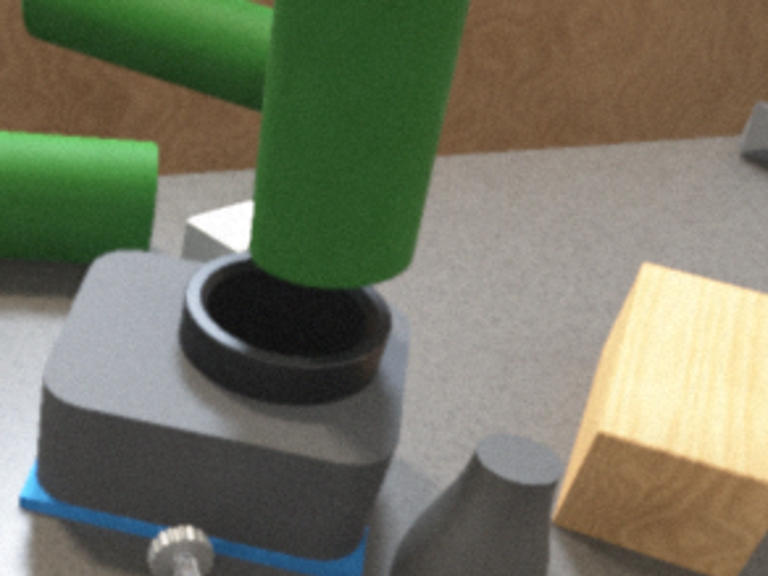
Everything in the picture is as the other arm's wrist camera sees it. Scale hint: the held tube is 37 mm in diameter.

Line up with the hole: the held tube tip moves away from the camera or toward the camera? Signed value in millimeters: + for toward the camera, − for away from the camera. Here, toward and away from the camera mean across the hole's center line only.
7.4

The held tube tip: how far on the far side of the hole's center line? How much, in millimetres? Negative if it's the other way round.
7.4

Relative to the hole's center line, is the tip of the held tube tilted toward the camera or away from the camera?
toward

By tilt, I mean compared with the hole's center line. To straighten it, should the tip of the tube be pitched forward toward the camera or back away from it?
The tip should be pitched back away from the camera.

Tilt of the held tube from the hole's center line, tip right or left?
right
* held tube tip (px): (329, 247)
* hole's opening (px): (288, 304)

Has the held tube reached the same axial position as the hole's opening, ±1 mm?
no
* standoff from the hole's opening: 11.6 mm
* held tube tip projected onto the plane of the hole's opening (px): (317, 292)
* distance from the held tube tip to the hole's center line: 9.4 mm
